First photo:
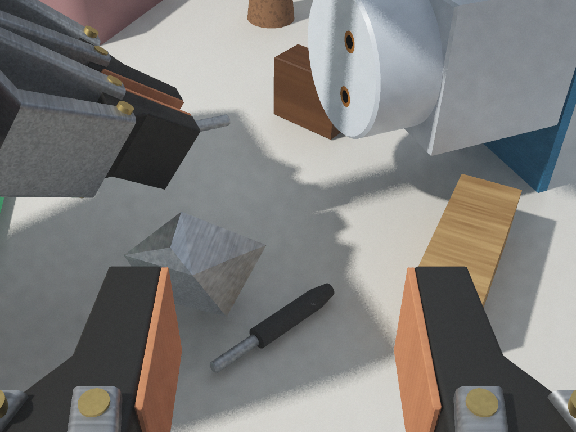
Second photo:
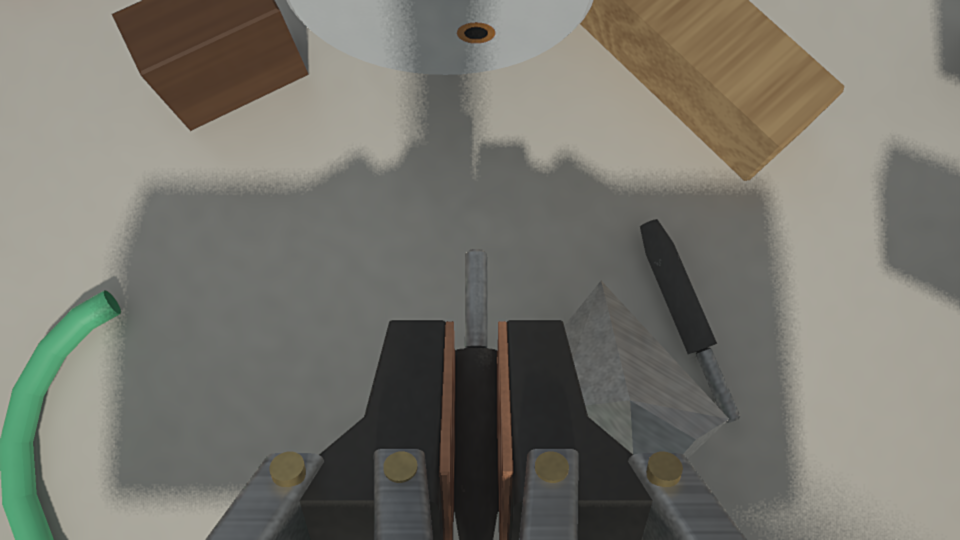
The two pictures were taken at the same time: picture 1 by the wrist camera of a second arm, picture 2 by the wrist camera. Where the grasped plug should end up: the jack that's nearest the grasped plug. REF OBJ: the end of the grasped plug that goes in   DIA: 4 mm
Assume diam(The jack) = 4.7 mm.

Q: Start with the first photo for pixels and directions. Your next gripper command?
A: It's lined up and straight, so slide it straight in.
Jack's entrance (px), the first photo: (345, 96)
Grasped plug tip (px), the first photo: (229, 119)
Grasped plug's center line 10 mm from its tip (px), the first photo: (200, 125)
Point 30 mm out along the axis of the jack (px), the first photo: (267, 112)
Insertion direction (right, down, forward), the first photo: [0.92, -0.24, 0.30]
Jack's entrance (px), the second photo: (476, 33)
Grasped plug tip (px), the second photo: (476, 250)
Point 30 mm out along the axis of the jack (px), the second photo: (476, 177)
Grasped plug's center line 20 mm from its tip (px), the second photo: (476, 361)
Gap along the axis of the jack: 44.2 mm
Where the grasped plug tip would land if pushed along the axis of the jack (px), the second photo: (476, 32)
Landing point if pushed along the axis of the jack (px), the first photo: (345, 95)
